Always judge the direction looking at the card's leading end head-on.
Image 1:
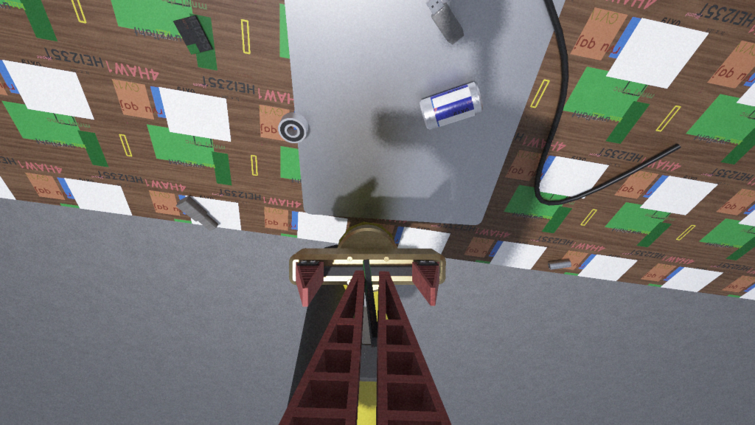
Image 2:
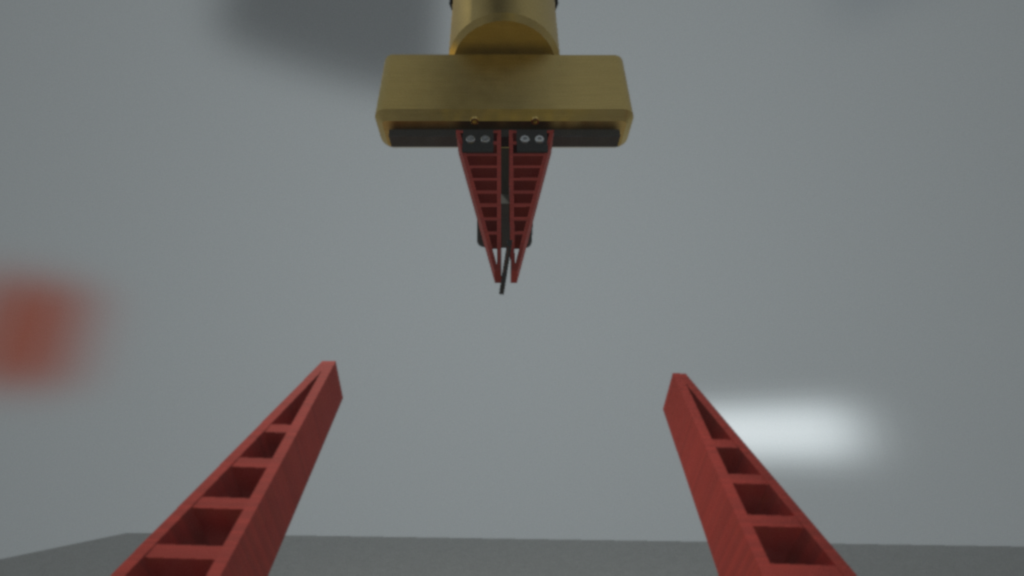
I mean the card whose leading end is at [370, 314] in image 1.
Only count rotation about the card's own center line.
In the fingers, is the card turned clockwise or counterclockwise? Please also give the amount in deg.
9° clockwise
